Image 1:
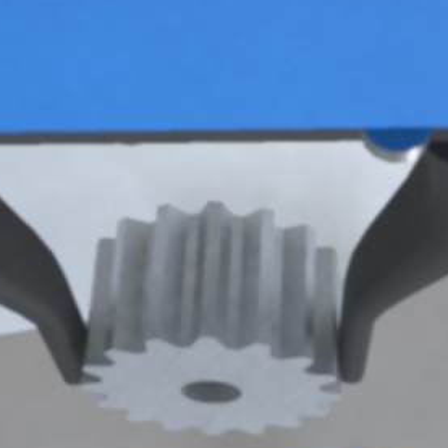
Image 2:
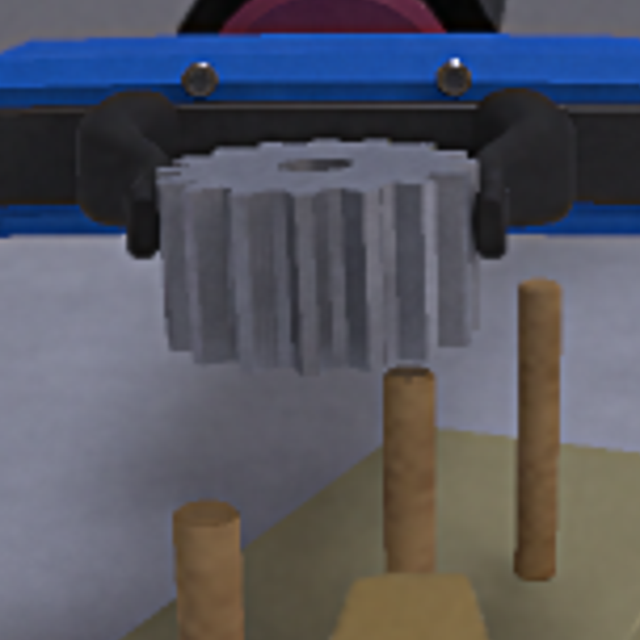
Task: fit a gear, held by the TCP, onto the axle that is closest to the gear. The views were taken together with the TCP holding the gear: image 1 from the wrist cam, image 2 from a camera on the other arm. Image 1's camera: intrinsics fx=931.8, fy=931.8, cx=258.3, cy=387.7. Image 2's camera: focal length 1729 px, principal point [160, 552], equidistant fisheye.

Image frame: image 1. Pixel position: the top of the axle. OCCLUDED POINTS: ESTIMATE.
[127, 132]

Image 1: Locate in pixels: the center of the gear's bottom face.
[218, 269]

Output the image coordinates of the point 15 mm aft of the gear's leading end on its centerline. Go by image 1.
[212, 371]

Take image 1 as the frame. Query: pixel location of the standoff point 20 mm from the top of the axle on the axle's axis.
[115, 253]

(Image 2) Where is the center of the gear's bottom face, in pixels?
[322, 330]

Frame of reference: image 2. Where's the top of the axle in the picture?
[205, 509]

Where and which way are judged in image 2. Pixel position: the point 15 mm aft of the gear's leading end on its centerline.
[316, 192]

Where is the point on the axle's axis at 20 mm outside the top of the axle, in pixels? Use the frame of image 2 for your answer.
[196, 336]

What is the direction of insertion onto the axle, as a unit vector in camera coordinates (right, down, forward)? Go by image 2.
[0.05, 0.93, 0.37]

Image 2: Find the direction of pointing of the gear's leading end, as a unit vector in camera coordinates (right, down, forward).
[0.07, 0.92, 0.38]

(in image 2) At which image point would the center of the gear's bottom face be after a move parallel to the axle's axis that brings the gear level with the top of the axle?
[327, 515]

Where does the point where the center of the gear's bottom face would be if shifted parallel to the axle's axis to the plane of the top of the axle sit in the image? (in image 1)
[223, 142]

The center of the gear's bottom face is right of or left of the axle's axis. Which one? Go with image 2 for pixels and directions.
Right

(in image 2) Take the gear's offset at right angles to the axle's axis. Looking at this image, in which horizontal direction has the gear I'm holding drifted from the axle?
To the right.

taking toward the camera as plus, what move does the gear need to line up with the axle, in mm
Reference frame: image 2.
-3.2 mm

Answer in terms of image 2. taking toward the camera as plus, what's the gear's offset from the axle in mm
+3.2 mm

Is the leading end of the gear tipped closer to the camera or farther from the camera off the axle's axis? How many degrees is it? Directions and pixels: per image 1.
Closer, 1°

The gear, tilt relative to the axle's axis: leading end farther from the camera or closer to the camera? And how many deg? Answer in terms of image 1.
Closer, 1°
